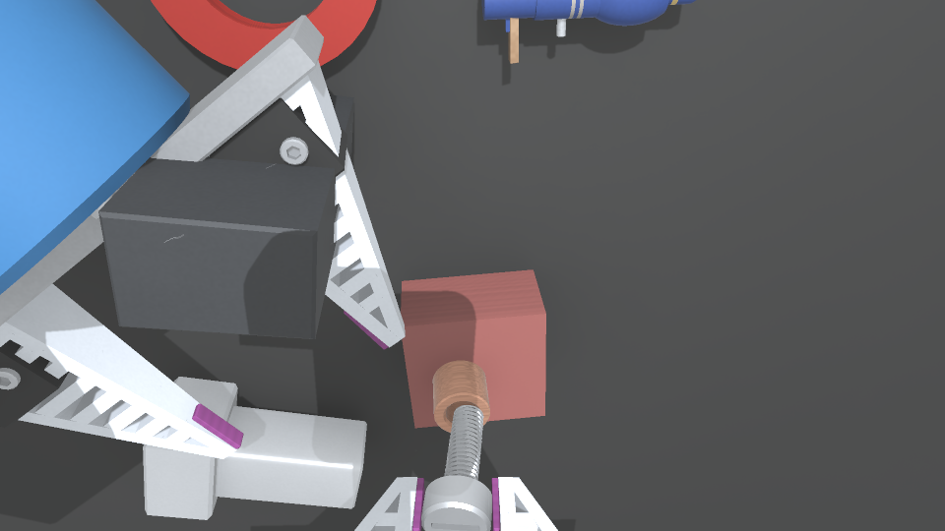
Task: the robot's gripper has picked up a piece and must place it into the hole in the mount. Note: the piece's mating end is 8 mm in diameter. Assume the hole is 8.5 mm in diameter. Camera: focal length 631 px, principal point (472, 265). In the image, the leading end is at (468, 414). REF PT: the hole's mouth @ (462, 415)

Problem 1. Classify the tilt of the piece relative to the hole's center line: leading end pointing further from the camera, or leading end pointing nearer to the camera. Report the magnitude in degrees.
1 degree nearer

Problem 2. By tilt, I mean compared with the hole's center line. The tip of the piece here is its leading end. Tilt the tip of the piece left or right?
Left

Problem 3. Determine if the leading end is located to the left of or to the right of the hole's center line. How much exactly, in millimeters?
1.6 mm right
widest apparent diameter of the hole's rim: 33 px
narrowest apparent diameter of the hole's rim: 24 px
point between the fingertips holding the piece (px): (458, 484)
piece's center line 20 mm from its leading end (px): (461, 480)
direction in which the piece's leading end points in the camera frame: [0.08, -0.55, 0.83]
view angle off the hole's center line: 45 degrees

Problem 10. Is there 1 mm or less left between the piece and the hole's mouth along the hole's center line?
yes
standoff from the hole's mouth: 0.7 mm
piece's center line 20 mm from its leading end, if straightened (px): (474, 478)
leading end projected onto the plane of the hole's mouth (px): (468, 413)
